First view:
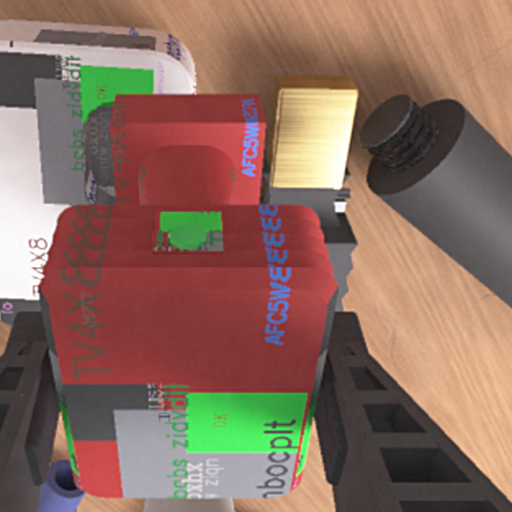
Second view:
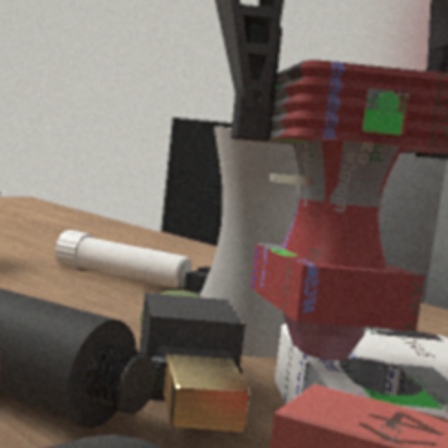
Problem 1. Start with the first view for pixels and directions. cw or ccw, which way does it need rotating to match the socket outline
cw
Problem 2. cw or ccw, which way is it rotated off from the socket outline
ccw
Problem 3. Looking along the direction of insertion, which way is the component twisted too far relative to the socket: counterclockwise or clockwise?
counterclockwise
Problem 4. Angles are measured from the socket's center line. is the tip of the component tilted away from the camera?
no
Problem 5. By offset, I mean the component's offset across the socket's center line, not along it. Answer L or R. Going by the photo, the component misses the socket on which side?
R
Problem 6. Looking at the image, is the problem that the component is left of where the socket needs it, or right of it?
It's right of it.
